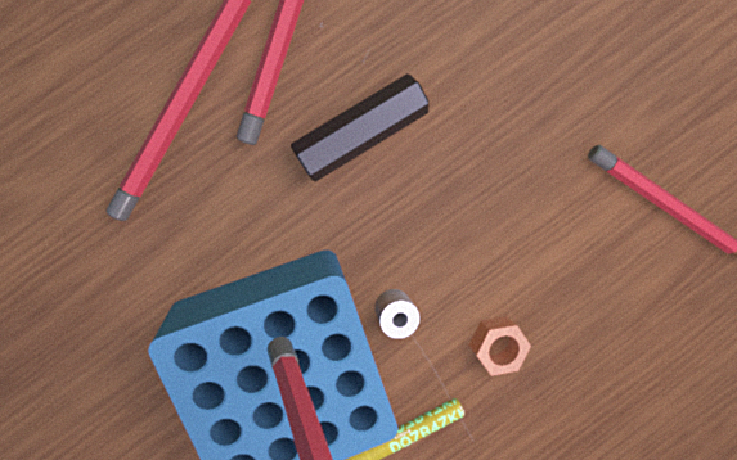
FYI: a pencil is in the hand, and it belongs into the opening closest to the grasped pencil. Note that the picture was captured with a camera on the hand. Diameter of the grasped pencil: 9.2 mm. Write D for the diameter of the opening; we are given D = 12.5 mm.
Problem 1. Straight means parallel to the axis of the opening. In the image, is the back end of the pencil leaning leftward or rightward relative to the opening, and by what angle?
Rightward, 10.6°
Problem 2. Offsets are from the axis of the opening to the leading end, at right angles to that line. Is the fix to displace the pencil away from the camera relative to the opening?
Yes
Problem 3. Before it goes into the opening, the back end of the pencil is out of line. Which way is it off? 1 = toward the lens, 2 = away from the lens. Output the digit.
2
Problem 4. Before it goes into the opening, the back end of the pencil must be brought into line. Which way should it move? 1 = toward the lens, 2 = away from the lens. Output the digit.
1
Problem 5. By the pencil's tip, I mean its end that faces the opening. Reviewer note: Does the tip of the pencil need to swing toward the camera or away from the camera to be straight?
The tip needs to swing 10.2° away from the camera.
